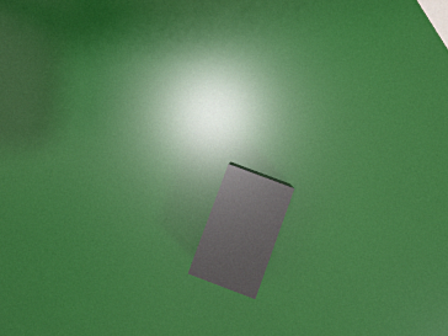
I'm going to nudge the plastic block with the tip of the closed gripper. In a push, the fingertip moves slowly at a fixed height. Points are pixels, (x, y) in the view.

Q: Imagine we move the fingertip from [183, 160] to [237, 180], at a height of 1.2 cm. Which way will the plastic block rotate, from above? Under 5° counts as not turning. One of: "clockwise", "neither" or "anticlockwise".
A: clockwise

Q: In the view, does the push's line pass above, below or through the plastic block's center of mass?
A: Above it

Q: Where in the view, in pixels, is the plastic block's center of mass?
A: [242, 226]

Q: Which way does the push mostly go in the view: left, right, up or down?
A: right
